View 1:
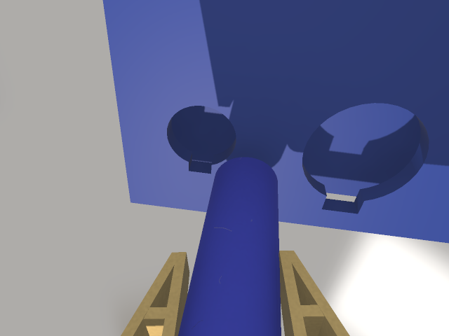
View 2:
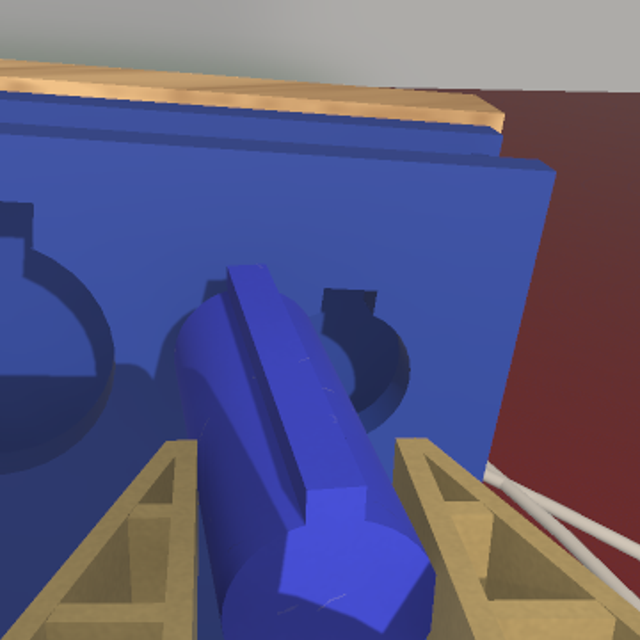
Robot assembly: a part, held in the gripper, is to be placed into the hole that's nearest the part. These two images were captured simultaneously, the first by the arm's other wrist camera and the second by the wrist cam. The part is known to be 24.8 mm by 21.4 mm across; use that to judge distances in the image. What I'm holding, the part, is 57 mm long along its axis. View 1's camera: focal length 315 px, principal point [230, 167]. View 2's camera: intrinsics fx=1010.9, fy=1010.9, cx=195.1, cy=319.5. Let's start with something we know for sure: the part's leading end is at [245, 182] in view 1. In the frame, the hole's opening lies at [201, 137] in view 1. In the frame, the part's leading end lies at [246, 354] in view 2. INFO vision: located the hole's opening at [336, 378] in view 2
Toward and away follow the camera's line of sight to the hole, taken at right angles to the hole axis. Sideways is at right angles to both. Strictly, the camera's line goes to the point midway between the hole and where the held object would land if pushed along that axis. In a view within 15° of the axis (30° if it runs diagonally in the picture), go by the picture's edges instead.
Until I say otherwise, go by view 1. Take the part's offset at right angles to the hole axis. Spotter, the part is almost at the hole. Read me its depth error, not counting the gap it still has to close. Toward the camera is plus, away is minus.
-8 mm

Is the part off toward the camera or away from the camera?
away from the camera

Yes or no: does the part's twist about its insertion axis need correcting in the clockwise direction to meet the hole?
Yes

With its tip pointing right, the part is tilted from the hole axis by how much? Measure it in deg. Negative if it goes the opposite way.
1
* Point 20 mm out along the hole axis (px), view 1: [190, 172]
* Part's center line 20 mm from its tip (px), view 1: [241, 227]
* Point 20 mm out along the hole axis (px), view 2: [364, 441]
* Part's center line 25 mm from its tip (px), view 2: [275, 441]
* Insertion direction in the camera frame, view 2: [-0.08, -0.41, 0.91]
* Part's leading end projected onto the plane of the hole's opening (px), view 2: [237, 323]
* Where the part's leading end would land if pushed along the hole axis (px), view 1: [247, 163]
